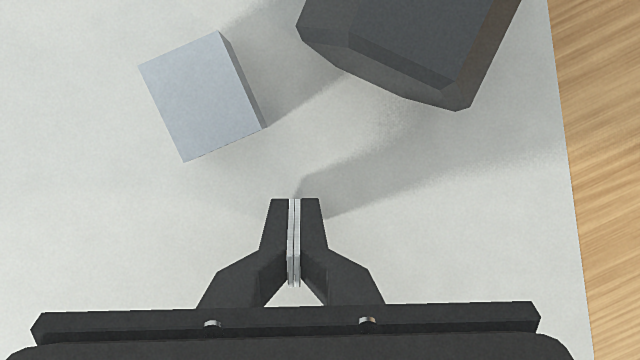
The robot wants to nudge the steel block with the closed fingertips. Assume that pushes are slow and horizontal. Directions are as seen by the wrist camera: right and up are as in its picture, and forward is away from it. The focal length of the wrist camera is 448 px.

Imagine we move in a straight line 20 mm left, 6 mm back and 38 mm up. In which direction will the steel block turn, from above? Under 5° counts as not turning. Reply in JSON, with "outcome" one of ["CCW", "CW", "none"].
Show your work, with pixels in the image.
The push goes from (295, 213) to (234, 102).
In the image, it goes mostly up.
The center of mass is at (208, 99).
The push's line passes right of the center of mass.
Pushing up, right of the center of mass, turns it counterclockwise.
Answer: {"outcome": "CCW"}
